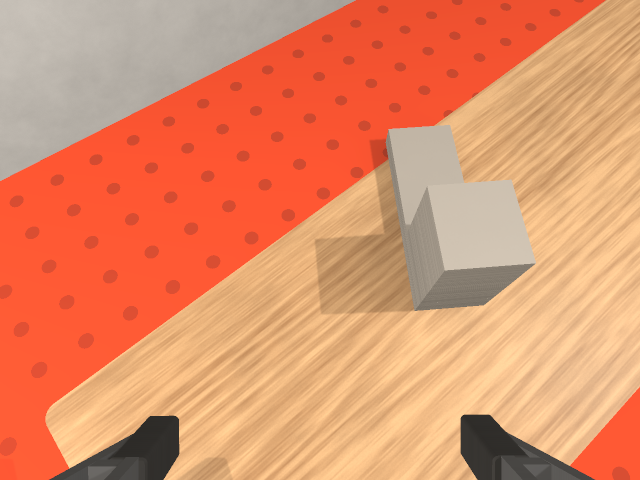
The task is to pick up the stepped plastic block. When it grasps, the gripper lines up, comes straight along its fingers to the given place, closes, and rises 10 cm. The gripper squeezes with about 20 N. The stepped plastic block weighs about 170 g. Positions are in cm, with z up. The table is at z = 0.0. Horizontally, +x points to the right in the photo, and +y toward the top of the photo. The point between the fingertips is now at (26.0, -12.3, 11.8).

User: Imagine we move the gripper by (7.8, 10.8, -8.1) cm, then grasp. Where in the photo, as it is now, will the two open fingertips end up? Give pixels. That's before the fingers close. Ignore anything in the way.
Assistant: (380, 229) and (531, 228)

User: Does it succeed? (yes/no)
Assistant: yes
